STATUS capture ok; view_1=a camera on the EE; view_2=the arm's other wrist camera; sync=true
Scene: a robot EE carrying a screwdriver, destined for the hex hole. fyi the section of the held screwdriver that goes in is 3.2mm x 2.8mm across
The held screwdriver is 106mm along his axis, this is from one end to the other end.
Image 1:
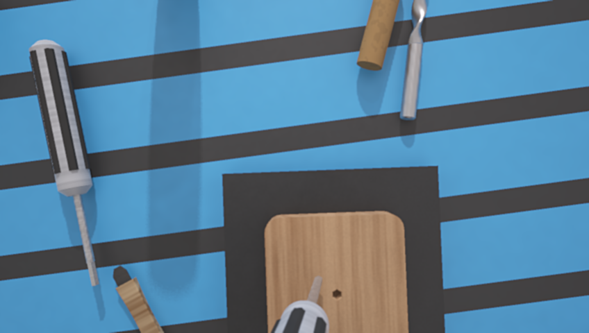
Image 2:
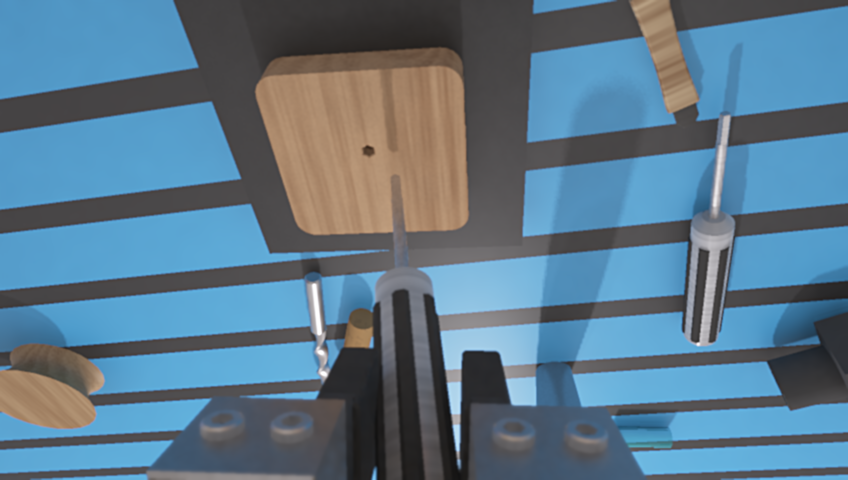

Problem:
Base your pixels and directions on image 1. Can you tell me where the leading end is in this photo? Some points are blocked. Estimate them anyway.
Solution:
(318, 279)
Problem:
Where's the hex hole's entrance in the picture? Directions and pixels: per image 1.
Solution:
(337, 294)
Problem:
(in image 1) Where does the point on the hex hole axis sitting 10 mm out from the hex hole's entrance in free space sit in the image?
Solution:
(339, 303)
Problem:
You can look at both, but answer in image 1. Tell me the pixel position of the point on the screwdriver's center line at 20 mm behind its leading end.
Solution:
(313, 297)
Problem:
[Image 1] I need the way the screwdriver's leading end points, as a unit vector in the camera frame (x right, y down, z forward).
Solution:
[0.14, 0.01, 0.99]
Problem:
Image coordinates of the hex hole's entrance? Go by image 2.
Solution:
(368, 151)
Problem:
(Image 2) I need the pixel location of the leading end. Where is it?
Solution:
(395, 178)
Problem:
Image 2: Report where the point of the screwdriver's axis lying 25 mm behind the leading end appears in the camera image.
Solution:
(399, 236)
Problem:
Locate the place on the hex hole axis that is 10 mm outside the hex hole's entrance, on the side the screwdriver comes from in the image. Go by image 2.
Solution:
(363, 172)
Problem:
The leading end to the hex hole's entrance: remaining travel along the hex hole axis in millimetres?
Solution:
3.5 mm
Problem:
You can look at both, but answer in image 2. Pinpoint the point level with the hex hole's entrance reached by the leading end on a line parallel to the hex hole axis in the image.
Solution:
(396, 170)
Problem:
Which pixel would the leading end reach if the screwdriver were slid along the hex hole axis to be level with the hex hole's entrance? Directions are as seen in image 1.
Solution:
(318, 276)
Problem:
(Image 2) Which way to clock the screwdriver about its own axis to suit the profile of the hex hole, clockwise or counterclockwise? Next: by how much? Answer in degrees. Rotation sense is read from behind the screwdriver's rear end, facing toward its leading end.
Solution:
3.3° counterclockwise
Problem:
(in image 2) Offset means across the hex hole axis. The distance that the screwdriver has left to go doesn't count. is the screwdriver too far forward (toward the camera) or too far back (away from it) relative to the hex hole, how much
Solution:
too far back, 4.9 mm
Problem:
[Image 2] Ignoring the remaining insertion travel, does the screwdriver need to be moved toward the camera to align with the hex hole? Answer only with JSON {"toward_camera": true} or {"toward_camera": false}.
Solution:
{"toward_camera": true}
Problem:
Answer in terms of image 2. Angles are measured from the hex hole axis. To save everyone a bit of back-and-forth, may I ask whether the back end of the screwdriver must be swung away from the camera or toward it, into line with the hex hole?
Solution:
Away
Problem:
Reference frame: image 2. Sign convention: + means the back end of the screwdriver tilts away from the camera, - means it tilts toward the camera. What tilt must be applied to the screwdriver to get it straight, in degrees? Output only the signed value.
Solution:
+2.3
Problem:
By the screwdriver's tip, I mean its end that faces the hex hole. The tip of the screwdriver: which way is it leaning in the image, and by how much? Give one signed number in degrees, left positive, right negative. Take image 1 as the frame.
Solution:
-7.4°
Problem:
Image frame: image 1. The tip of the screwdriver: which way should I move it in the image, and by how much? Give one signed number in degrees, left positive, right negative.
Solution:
7.4°
